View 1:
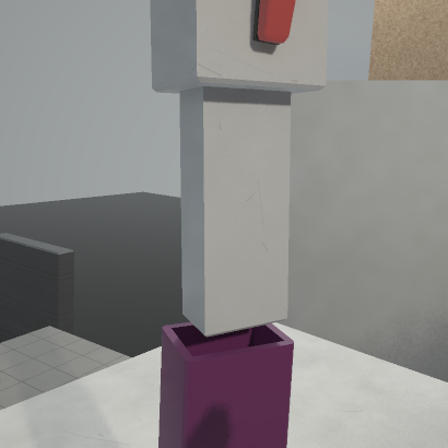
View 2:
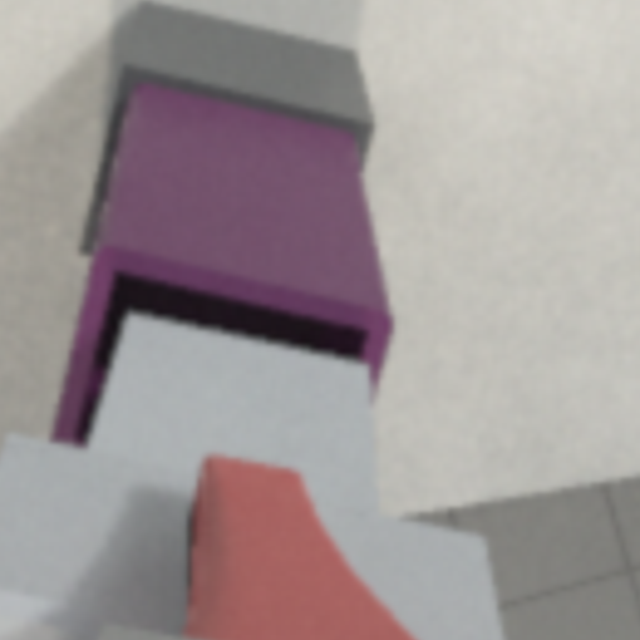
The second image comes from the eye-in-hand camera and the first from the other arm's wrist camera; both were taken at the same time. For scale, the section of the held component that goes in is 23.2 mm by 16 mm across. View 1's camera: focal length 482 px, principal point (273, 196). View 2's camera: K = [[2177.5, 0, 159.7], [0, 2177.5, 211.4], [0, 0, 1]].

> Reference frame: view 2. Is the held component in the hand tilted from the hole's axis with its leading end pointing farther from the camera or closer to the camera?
farther
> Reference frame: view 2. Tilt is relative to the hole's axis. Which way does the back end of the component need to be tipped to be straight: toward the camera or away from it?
The back end needs to be tipped away from the camera.
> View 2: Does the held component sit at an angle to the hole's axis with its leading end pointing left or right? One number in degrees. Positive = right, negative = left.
+2
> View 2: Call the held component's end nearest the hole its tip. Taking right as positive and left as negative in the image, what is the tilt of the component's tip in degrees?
2°
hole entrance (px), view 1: (227, 334)
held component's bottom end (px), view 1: (234, 319)
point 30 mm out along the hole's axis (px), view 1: (232, 224)
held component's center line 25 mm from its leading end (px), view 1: (234, 226)
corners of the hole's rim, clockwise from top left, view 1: (171, 328), (254, 316), (284, 340), (192, 356)
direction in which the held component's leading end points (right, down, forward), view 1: [-0.01, 0.99, 0.13]
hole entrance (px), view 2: (220, 385)
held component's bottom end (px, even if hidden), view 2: (231, 415)
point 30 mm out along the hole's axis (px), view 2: (216, 508)
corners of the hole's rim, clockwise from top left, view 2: (114, 269), (369, 330), (322, 498), (73, 439)
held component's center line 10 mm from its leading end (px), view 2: (227, 450)
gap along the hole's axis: 4.5 mm
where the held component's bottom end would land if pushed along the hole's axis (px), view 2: (231, 398)
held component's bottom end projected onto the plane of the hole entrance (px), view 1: (233, 335)
